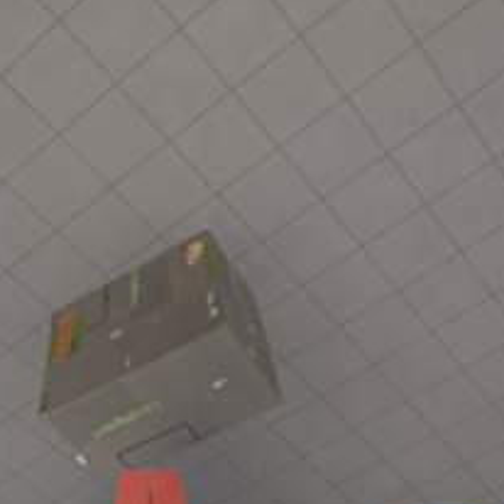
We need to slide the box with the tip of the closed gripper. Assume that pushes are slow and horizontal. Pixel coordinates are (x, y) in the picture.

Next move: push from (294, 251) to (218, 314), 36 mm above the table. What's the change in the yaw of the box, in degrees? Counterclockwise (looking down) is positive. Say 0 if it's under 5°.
0
